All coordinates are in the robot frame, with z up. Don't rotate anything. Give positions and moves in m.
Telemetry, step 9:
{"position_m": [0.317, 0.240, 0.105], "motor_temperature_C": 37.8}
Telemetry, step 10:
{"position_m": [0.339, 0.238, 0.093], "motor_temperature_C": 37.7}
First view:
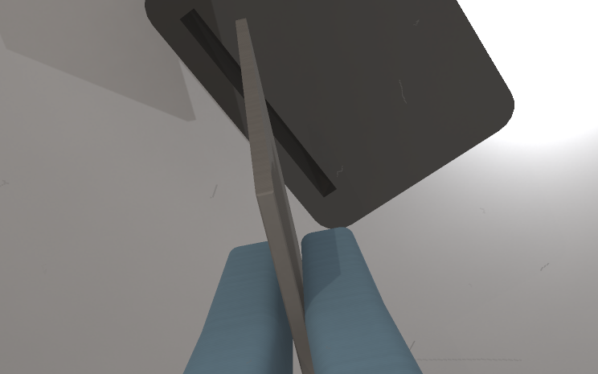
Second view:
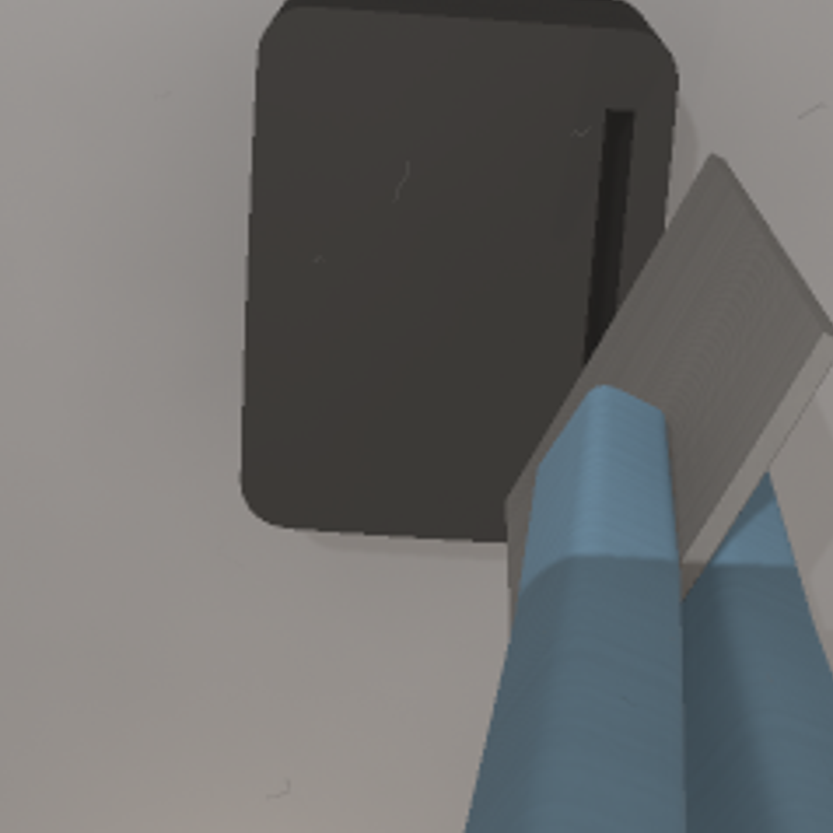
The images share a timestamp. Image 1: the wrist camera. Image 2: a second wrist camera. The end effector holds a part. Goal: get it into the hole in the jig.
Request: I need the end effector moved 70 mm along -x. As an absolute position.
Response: [0.269, 0.238, 0.093]

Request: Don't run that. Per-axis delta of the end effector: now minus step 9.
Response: [0.022, -0.002, -0.012]
